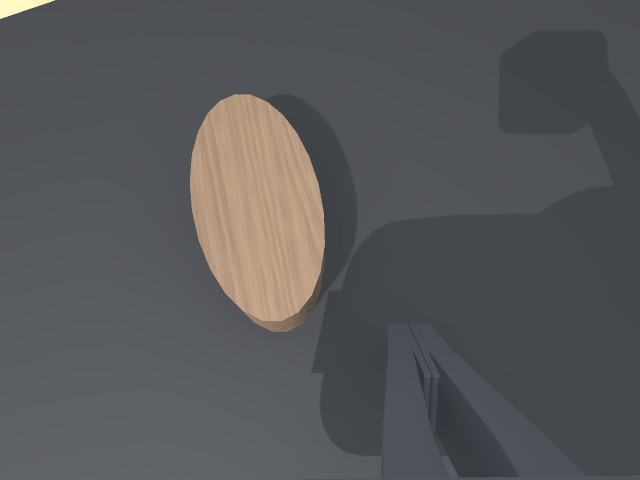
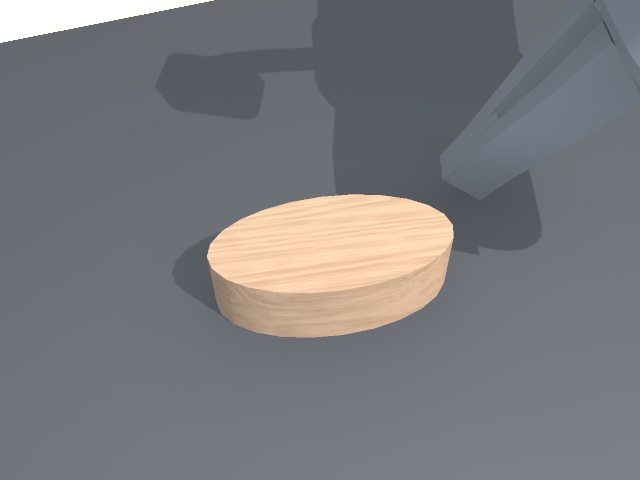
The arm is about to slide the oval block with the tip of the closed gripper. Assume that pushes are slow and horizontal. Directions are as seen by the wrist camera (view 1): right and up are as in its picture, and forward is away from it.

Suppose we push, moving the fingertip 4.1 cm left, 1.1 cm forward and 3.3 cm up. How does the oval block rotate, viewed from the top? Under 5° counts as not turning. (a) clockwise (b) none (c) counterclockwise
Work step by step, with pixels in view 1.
The push goes from (407, 351) to (275, 243).
In view 1, it goes mostly left.
The center of mass is at (260, 212).
The push's line passes below the center of mass.
Pushing left, below the center of mass, turns it clockwise.
Answer: a

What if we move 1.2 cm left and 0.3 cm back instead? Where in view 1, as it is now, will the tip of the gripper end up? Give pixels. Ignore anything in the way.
(368, 354)

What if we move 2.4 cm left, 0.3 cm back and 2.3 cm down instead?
(326, 431)

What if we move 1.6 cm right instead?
(460, 351)
